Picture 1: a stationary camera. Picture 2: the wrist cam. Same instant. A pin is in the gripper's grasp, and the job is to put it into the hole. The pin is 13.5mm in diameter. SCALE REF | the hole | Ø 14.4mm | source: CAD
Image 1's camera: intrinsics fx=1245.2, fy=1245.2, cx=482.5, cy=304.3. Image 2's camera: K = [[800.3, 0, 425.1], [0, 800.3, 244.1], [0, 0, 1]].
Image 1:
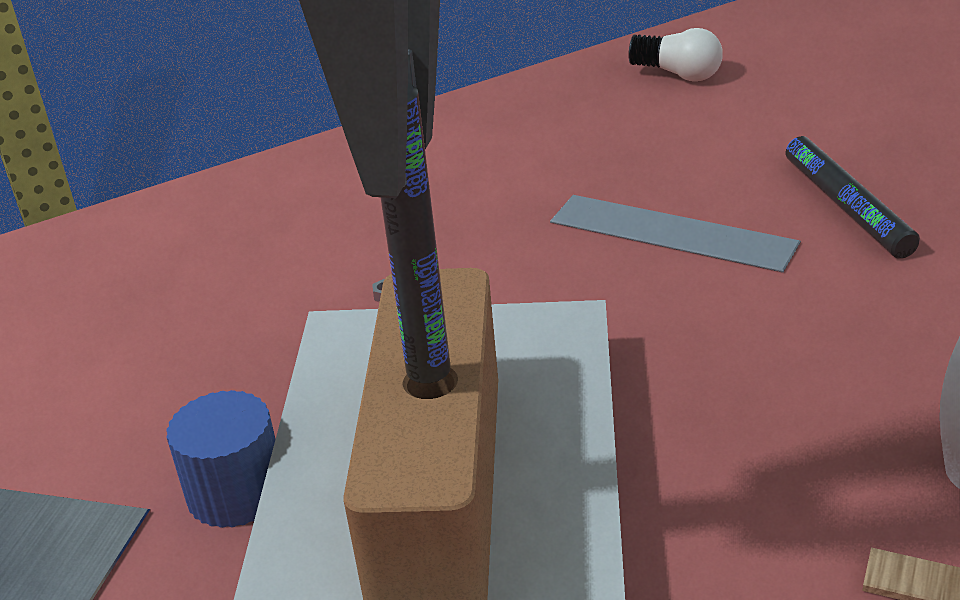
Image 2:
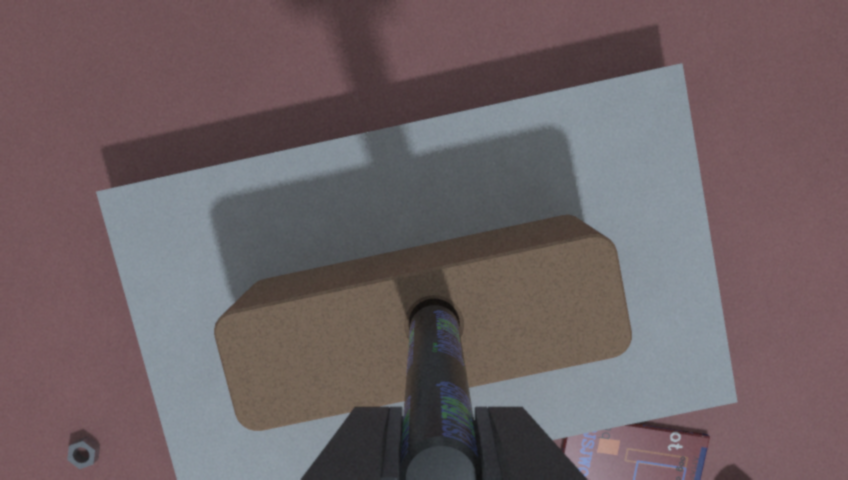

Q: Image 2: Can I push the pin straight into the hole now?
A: Yes. It's lined up and straight, so push it straight in.

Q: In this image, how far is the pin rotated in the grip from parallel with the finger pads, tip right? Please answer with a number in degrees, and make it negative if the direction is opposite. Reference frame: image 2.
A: 0

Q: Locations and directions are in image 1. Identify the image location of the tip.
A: (428, 371)

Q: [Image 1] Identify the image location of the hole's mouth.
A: (430, 381)

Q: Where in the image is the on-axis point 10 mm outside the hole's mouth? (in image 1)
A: (426, 355)

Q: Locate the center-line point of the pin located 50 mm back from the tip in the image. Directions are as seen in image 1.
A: (410, 231)

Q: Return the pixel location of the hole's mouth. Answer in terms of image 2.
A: (434, 324)

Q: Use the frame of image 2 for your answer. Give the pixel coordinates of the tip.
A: (434, 328)

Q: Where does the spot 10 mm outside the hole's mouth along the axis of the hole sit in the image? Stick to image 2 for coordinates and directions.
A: (434, 334)

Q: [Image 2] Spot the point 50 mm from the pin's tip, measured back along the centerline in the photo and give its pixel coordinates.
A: (437, 389)

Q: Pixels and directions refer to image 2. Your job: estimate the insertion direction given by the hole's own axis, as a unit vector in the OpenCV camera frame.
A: [0.00, -0.16, 0.99]

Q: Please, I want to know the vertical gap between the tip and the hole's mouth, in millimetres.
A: 3.7 mm

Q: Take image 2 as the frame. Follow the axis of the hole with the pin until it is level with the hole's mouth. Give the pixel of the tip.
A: (434, 324)

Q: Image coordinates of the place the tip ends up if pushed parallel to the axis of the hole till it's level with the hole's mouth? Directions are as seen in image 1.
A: (429, 381)
